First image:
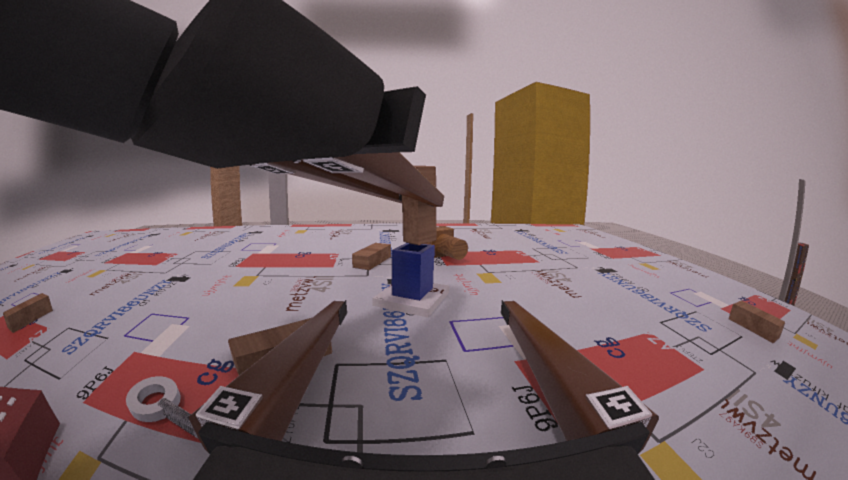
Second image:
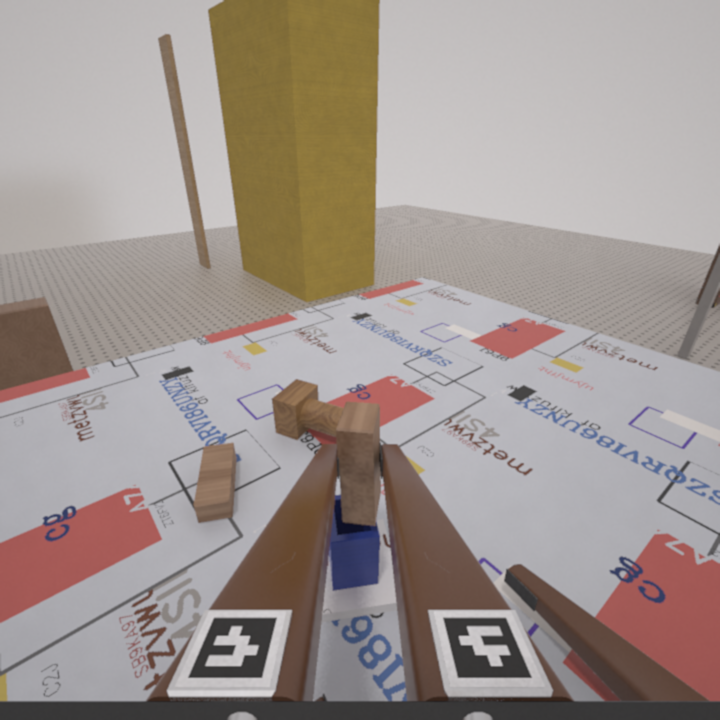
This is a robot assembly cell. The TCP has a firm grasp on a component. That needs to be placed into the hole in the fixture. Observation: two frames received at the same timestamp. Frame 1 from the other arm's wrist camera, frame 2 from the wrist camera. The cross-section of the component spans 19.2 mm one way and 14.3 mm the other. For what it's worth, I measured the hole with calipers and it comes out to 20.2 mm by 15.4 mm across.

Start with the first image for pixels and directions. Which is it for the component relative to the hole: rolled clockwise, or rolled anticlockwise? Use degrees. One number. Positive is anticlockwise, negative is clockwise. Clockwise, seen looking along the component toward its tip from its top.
-19
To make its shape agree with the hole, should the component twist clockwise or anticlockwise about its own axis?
anticlockwise
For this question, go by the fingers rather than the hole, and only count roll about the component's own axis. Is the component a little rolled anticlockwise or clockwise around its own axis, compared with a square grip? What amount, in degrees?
10° clockwise
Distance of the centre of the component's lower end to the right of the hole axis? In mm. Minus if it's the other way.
+4
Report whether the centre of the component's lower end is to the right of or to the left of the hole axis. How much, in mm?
4 mm right
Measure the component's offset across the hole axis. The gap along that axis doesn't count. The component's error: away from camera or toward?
Toward the camera.
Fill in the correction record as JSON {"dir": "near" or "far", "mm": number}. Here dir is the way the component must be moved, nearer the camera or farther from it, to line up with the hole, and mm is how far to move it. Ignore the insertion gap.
{"dir": "far", "mm": 3}
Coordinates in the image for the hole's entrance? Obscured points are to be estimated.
(413, 247)
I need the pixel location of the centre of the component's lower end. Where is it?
(419, 241)
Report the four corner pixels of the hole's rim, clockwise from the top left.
(397, 249), (409, 243), (428, 245), (418, 251)
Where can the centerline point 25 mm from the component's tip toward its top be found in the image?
(419, 205)
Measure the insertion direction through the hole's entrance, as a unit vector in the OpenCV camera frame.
[-0.02, 0.97, 0.22]
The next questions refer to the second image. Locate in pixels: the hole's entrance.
(351, 514)
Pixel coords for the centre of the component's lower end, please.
(362, 507)
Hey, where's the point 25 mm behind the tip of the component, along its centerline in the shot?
(360, 466)
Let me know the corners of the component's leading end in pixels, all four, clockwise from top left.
(352, 491), (378, 494), (373, 525), (345, 521)
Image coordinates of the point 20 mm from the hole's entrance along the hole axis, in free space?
(350, 483)
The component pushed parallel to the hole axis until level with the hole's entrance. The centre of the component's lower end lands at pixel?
(362, 515)
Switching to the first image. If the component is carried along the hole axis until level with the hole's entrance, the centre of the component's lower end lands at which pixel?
(419, 248)
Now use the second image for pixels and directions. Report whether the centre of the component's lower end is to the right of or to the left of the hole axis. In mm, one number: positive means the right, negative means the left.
+5
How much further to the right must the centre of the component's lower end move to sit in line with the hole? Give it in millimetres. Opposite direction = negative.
-5
